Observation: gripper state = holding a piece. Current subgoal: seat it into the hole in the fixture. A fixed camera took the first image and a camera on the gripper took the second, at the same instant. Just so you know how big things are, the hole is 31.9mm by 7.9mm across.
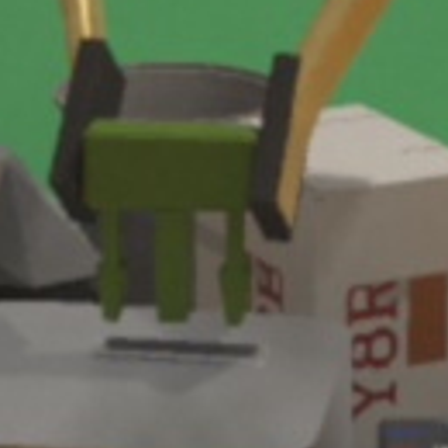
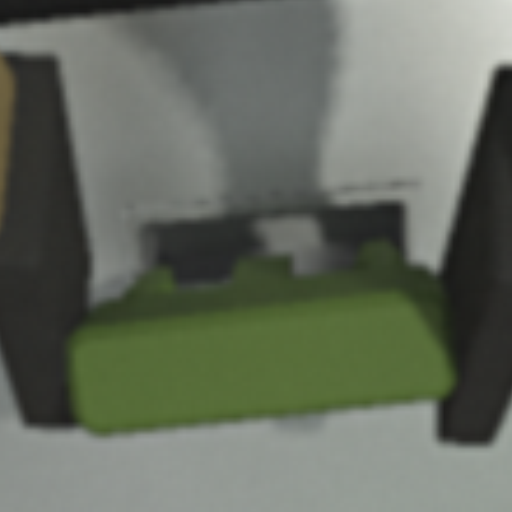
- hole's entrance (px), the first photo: (180, 347)
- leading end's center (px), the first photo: (174, 318)
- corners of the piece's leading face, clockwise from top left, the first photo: (108, 310), (245, 314), (241, 326), (102, 321)
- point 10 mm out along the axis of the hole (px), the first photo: (180, 299)
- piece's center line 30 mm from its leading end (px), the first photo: (172, 172)
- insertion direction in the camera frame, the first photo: [0.00, 1.00, 0.10]
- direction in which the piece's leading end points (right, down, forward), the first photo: [0.01, 1.00, 0.09]
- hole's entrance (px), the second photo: (272, 244)
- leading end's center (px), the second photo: (268, 287)
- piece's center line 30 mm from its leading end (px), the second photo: (260, 344)
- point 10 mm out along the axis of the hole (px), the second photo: (271, 258)
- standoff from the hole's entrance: 7.2 mm
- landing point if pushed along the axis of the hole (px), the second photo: (269, 276)
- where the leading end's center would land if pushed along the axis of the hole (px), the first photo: (174, 352)
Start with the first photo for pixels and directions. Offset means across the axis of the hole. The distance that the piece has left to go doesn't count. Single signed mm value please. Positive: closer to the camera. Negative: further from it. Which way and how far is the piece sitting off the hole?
3.5
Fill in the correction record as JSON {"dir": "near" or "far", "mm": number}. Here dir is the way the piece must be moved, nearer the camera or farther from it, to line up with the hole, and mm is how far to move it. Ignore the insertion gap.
{"dir": "far", "mm": 3.5}
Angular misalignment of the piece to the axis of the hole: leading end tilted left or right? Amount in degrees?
right, 1°
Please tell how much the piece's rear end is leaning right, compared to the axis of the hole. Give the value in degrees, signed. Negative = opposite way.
-1
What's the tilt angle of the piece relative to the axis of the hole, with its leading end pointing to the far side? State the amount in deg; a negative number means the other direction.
0
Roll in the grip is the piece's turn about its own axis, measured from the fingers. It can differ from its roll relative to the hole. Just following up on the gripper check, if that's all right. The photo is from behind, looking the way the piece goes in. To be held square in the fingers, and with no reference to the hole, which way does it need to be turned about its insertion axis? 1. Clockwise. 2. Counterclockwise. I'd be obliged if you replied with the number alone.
1
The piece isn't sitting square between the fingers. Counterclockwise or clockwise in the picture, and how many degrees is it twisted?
Counterclockwise, 9°
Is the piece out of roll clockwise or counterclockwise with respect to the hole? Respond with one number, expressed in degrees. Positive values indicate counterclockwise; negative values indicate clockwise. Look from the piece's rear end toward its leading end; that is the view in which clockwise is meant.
2
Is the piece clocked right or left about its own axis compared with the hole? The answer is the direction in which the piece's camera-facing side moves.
right
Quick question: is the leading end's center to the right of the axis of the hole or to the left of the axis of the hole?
left
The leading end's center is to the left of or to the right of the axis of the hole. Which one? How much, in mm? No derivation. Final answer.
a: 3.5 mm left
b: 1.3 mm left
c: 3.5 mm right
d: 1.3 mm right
b
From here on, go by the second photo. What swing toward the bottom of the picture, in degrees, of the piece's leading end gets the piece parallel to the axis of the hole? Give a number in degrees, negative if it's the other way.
0
